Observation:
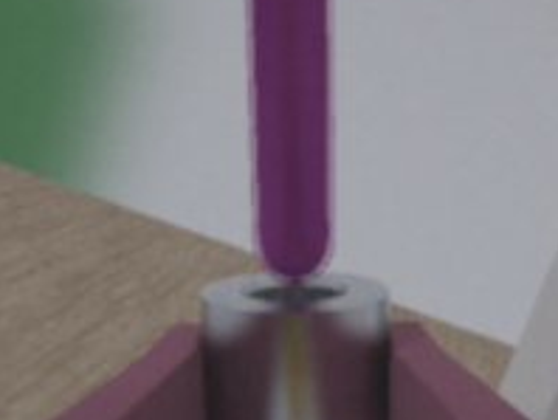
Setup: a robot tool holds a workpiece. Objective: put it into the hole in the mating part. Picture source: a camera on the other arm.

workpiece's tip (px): (294, 282)
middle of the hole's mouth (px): (294, 289)
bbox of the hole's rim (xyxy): [246, 279, 343, 300]
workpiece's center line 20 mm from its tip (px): (292, 144)
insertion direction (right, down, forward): [0.01, 0.96, 0.29]
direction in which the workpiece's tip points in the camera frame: [0.01, 0.96, 0.29]
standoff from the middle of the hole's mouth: 1.1 mm
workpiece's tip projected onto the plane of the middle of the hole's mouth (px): (294, 289)
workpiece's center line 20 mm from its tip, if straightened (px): (292, 144)
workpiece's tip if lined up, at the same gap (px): (294, 282)
